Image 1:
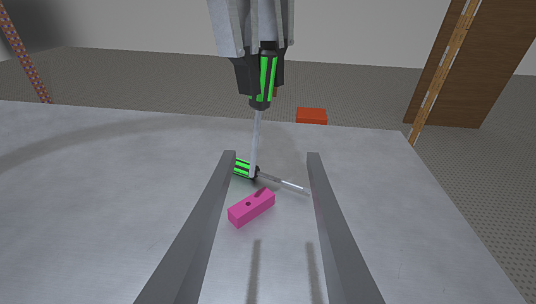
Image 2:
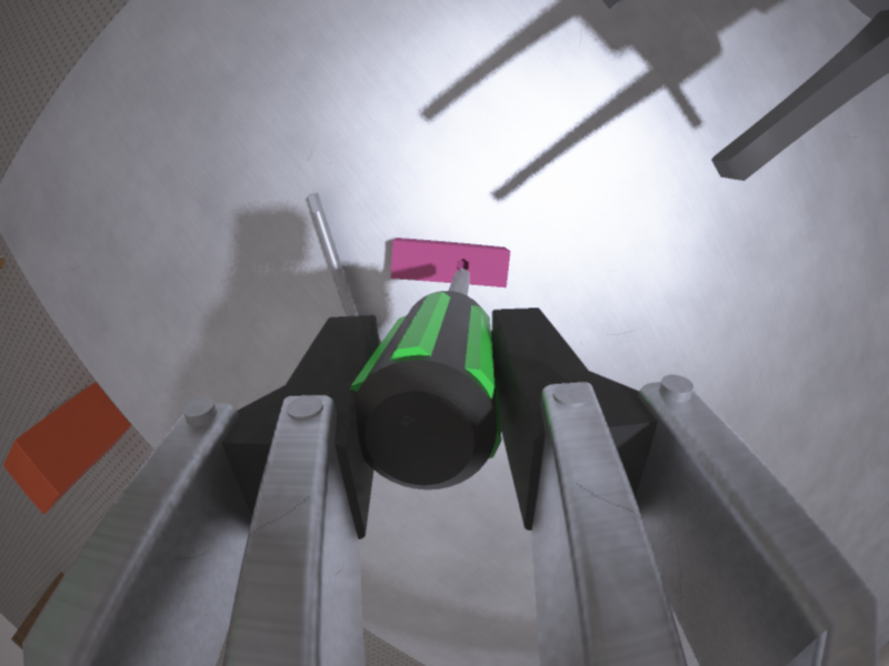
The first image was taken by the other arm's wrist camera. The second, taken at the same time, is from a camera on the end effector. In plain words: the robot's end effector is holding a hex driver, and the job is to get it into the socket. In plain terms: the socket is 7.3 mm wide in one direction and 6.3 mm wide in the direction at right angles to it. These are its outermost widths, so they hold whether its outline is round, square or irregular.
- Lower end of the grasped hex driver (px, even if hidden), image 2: (462, 276)
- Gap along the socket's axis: 43.1 mm
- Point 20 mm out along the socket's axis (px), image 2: (465, 271)
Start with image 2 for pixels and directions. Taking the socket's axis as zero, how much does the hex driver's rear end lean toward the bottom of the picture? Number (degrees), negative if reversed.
-1
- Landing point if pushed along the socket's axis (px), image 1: (251, 203)
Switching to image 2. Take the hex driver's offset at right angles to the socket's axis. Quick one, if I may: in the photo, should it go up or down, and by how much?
Down, 2.2 mm
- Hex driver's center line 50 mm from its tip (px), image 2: (455, 302)
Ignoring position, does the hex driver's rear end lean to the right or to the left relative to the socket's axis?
Left
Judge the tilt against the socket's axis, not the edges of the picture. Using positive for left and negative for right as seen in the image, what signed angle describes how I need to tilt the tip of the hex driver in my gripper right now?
7°
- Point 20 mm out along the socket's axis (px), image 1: (248, 191)
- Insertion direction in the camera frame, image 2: [-0.03, -0.30, 0.95]
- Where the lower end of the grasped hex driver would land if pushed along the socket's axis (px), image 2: (456, 261)
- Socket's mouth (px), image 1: (248, 203)
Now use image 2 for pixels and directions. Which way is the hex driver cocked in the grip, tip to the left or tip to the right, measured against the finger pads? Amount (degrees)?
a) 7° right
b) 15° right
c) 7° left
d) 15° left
a
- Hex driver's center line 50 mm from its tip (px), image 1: (255, 136)
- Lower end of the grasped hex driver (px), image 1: (251, 176)
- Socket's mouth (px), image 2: (462, 265)
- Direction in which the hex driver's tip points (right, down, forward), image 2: [0.08, -0.28, 0.96]
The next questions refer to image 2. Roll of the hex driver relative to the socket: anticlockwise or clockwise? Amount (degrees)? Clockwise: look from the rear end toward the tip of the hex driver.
Anticlockwise, 7°
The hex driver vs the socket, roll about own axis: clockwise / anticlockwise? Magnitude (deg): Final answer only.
Anticlockwise, 7°
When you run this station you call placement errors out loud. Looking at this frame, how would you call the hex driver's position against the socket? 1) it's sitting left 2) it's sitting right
1
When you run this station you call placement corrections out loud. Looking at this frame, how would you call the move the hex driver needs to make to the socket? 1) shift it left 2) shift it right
2
